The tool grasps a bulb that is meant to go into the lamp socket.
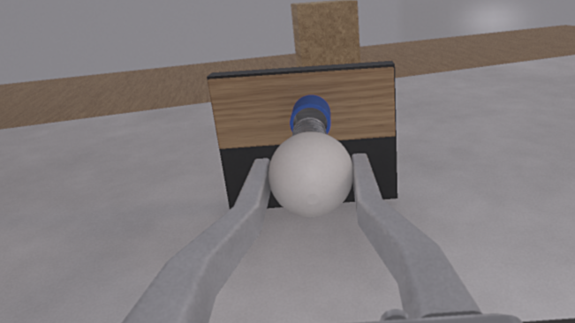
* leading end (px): (309, 131)
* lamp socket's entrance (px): (310, 123)
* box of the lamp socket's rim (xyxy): [293, 107, 327, 139]
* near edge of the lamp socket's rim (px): (312, 107)
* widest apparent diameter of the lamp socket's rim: 34 px
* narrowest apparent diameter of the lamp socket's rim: 32 px
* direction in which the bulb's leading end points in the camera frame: [-0.11, -0.44, 0.89]
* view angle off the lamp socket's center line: 19 deg
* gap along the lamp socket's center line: 8 mm
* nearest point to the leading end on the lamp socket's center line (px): (309, 129)
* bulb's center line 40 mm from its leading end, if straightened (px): (304, 175)
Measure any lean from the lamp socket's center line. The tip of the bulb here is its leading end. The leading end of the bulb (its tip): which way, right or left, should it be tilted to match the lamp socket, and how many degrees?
Right, 4°
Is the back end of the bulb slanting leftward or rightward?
It slants rightward.
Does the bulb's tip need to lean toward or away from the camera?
It needs to lean away from the camera.
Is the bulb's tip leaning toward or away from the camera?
It's leaning toward the camera.
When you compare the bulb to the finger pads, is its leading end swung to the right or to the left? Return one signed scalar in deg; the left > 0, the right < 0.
3
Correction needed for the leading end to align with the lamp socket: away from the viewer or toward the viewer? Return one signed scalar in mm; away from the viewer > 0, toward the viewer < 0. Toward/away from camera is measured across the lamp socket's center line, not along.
-1
